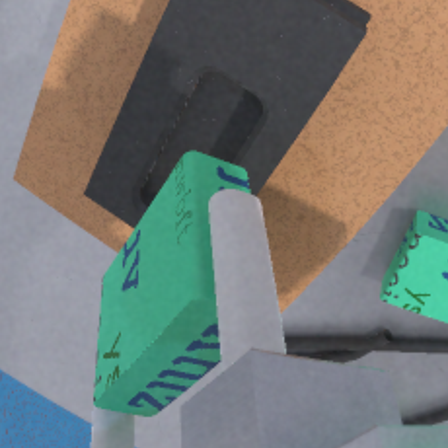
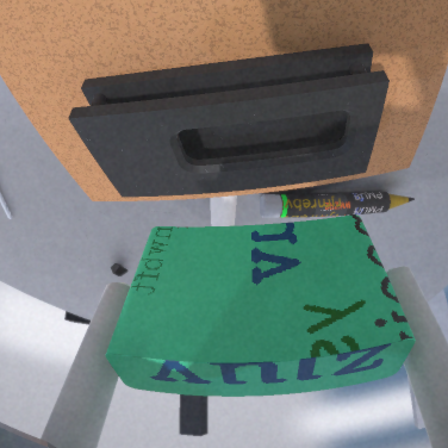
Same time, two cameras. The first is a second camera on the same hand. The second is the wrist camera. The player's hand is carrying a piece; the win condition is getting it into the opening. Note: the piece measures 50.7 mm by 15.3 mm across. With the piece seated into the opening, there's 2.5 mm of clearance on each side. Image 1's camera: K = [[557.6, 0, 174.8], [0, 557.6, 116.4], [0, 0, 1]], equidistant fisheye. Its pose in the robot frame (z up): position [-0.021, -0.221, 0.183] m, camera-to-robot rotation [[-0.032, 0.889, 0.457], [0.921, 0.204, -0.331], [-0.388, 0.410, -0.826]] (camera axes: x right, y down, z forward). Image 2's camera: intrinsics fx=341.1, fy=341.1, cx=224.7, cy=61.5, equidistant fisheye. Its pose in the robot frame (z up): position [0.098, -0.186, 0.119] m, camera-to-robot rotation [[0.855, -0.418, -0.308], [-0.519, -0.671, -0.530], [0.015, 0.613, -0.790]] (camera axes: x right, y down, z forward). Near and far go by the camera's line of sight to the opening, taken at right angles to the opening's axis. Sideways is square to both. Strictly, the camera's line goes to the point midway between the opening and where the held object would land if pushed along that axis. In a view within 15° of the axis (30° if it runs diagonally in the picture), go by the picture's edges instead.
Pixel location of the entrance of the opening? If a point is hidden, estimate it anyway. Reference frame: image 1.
(193, 159)

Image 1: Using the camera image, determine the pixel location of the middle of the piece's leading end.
(168, 231)

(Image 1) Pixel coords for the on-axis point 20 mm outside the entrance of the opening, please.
(165, 195)

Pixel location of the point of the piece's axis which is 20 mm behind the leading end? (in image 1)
(169, 302)

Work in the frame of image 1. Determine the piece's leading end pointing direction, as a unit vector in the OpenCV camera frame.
[-0.02, -0.60, 0.80]

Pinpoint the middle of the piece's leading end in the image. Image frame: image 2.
(257, 247)

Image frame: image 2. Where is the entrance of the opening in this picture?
(265, 146)

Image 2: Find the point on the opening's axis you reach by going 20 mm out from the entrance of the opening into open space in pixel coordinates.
(272, 200)

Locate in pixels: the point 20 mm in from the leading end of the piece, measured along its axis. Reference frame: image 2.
(259, 311)

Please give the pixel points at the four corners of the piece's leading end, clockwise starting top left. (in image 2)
(149, 225), (362, 212), (355, 257), (160, 268)

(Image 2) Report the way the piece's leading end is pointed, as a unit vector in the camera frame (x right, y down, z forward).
[0.05, -0.21, 0.98]

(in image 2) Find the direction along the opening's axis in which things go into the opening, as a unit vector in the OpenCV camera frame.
[-0.02, -0.61, 0.79]

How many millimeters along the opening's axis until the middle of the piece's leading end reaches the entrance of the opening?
36.5 mm

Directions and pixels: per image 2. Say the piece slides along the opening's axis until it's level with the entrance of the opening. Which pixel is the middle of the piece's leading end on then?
(248, 135)

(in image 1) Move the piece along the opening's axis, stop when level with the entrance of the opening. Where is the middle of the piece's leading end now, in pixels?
(218, 159)

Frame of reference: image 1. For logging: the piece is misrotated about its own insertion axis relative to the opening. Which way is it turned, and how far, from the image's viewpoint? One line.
clockwise 3 degrees

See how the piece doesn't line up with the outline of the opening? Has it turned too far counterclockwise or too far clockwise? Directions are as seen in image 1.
clockwise

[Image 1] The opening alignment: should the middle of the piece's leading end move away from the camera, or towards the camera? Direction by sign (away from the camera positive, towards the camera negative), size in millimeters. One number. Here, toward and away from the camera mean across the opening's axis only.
5.3

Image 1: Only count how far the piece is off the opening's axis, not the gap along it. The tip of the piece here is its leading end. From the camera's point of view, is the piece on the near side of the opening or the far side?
The near side.

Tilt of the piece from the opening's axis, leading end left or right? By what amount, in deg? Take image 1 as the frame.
26° left
